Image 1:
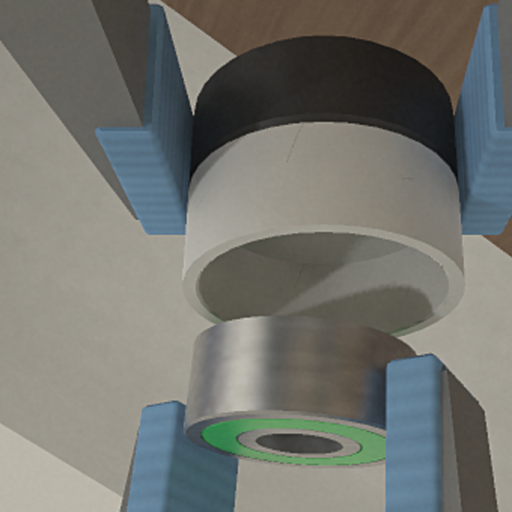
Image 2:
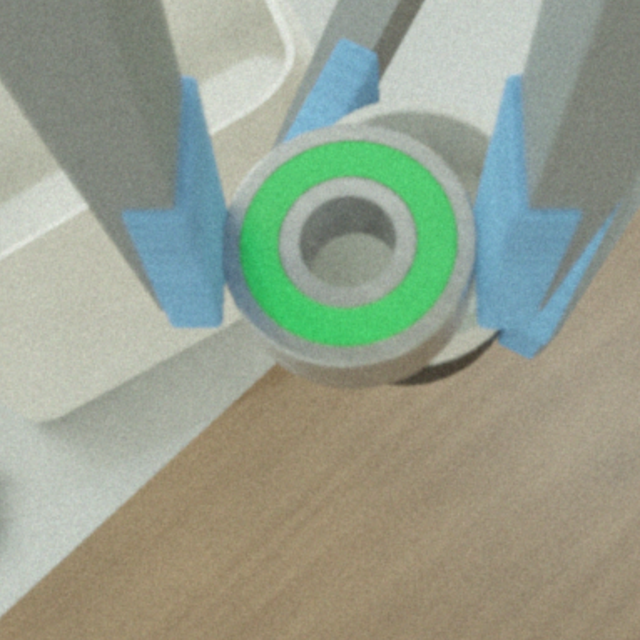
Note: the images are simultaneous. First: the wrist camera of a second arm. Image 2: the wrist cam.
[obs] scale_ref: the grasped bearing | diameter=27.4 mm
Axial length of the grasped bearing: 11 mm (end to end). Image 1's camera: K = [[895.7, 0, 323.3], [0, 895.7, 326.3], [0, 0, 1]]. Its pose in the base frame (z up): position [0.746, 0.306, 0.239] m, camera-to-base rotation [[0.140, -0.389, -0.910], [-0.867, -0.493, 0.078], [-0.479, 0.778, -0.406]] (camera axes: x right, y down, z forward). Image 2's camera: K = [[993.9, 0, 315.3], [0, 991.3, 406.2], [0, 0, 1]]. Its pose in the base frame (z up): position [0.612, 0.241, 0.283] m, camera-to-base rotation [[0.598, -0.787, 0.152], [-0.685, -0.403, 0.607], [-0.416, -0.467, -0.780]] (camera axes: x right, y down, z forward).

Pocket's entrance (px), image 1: (323, 294)
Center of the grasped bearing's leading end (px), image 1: (306, 356)
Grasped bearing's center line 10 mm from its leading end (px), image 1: (299, 436)
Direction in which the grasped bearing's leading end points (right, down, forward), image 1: [0.07, -0.93, 0.35]
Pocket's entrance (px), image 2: (413, 216)
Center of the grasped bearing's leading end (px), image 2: (355, 275)
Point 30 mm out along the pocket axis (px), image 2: (434, 85)
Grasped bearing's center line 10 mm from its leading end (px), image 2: (348, 244)
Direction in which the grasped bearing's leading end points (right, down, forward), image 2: [0.11, 0.21, 0.97]
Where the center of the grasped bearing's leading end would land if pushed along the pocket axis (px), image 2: (354, 284)
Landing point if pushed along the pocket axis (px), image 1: (306, 332)
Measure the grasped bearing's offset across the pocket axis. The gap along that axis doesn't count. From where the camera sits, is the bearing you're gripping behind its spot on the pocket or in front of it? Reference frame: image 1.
Behind
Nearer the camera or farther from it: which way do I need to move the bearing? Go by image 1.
Nearer the camera.
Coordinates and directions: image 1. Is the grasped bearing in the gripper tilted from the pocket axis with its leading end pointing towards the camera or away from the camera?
Towards
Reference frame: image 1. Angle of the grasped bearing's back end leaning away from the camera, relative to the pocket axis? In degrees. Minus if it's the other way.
3
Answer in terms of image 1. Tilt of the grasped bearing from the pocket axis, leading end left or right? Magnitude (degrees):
4° right
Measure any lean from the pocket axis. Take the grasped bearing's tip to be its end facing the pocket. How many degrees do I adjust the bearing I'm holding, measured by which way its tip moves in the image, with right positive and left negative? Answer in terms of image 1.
-4°
